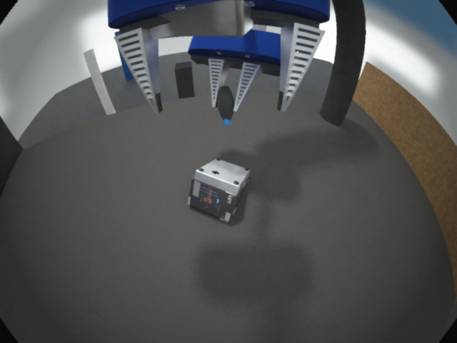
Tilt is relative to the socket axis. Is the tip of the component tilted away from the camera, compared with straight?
No
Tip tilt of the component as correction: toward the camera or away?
As correction, the tip should be tilted 8° away from the camera.
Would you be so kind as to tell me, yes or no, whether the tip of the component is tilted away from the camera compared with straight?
No
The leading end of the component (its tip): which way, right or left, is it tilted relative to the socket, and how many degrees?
Right, 18°
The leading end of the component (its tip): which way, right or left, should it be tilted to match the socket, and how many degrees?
Left, 18°
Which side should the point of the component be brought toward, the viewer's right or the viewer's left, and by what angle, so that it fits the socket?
The viewer's left, 18°
